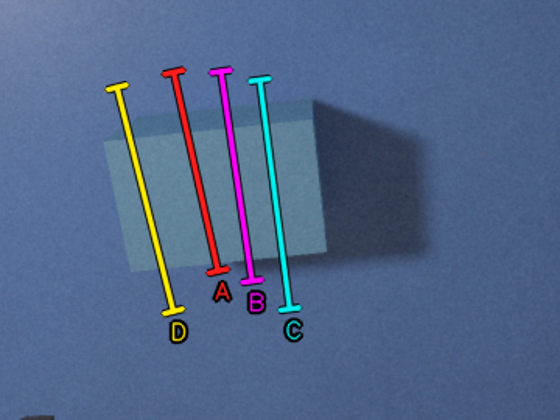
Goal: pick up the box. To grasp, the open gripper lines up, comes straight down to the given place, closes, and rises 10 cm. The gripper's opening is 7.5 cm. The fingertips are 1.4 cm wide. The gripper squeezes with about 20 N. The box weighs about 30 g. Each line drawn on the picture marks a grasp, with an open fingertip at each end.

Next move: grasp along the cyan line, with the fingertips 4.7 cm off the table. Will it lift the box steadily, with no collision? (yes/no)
no
